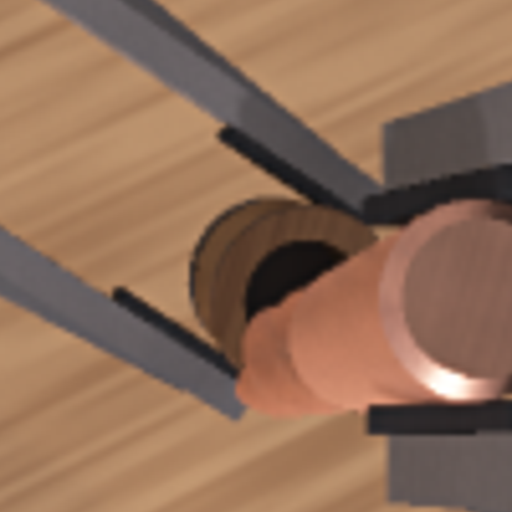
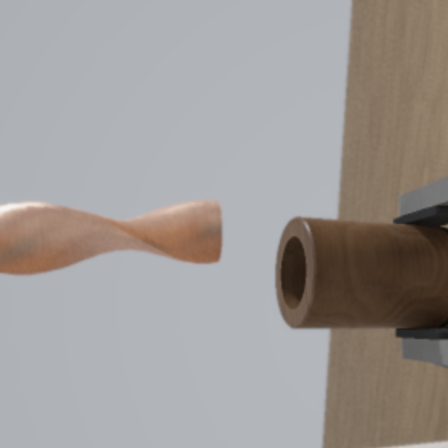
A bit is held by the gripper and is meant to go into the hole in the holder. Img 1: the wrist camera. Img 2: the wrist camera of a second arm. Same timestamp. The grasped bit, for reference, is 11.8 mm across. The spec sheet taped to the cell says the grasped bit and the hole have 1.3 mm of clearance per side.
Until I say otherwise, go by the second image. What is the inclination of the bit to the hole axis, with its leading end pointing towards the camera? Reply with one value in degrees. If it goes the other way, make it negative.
-4
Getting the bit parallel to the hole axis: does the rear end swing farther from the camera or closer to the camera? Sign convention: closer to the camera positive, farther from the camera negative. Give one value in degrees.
-4
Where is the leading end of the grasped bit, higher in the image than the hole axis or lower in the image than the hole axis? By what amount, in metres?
0.0072 m higher
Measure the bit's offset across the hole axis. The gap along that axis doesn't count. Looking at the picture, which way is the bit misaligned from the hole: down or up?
Up
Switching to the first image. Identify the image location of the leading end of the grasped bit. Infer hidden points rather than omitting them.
(280, 364)
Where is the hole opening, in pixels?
(307, 302)
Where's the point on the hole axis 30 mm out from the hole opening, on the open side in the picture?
(336, 321)
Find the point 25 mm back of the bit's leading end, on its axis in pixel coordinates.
(304, 356)
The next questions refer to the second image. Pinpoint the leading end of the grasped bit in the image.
(217, 231)
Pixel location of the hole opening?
(293, 272)
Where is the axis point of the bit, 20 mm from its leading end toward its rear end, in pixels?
(103, 236)
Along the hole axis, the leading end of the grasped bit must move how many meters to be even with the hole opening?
0.0150 m
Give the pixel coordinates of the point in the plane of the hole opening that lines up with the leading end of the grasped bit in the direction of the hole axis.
(294, 236)
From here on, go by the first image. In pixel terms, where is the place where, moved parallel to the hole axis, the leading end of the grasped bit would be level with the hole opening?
(268, 352)
